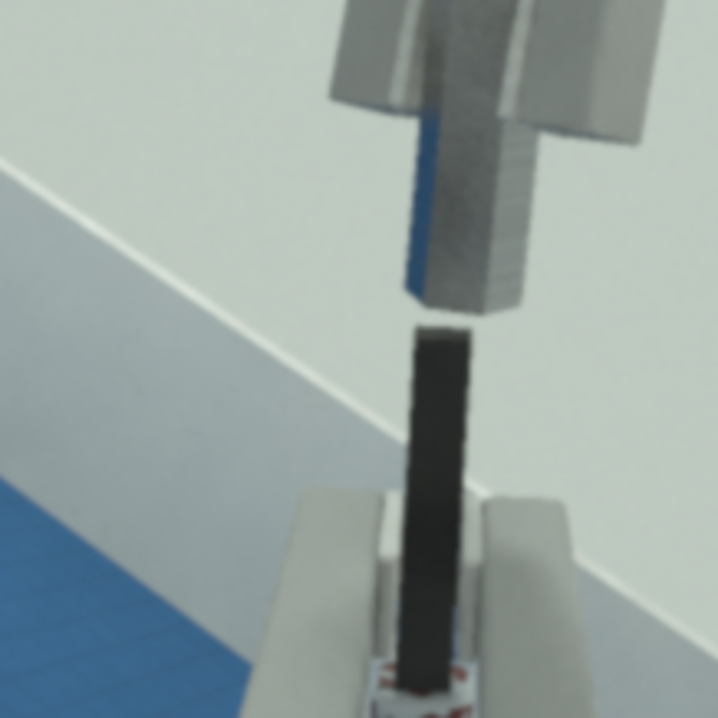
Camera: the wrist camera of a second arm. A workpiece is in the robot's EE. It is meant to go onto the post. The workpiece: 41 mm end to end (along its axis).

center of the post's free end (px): (443, 332)
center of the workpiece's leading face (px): (462, 299)
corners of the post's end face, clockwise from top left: (414, 324), (472, 327), (472, 341), (413, 338)
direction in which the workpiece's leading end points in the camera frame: [-0.10, 0.98, 0.18]
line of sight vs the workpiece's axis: 74.4°
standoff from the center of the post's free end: 4 mm
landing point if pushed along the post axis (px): (460, 336)
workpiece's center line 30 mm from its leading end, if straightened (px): (478, 19)
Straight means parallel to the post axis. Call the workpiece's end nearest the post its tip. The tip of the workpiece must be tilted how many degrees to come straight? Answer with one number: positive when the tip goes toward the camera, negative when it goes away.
+3.8°
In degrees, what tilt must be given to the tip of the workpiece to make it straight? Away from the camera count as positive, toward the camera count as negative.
-3.8°
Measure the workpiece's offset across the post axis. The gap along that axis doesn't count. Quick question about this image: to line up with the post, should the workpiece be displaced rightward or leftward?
It should be displaced leftward.
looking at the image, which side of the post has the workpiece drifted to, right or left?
right
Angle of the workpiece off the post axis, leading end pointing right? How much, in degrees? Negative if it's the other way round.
-2.2
